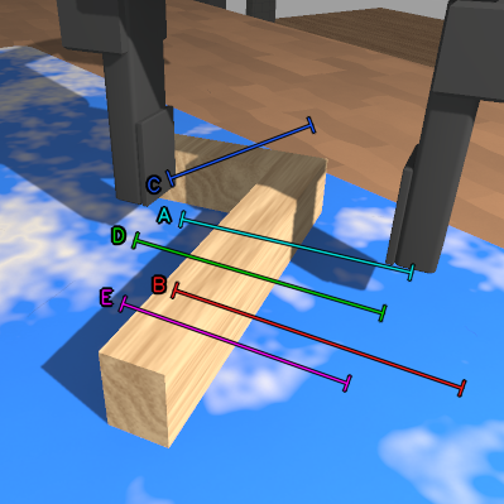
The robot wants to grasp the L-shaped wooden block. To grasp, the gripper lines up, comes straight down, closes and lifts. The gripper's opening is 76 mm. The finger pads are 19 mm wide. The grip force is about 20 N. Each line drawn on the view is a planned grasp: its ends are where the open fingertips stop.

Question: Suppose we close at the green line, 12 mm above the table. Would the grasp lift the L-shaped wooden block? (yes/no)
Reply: yes
